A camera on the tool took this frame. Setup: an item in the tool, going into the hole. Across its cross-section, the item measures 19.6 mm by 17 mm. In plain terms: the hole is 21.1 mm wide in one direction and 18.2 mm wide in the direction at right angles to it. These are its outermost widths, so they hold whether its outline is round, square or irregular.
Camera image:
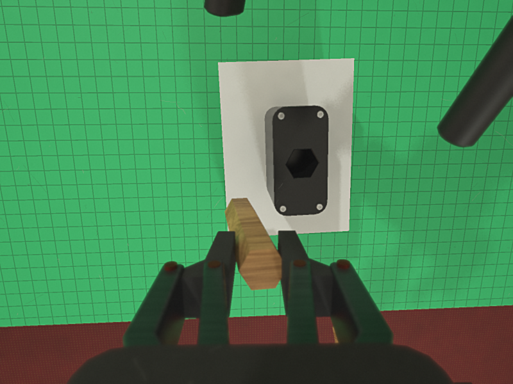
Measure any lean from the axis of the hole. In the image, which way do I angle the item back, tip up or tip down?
Tip up
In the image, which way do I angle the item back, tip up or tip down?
Tip up
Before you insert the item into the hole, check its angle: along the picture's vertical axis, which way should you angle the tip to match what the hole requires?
Up
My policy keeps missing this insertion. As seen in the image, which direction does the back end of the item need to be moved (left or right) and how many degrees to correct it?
Left, 5 degrees
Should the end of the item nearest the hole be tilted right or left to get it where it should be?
right
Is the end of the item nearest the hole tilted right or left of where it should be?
left
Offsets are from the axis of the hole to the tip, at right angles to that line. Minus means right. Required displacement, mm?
-40.3 mm
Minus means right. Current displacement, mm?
40.3 mm
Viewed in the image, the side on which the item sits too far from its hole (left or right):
Left
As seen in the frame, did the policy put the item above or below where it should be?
Below
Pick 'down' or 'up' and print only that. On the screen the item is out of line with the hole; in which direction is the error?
down
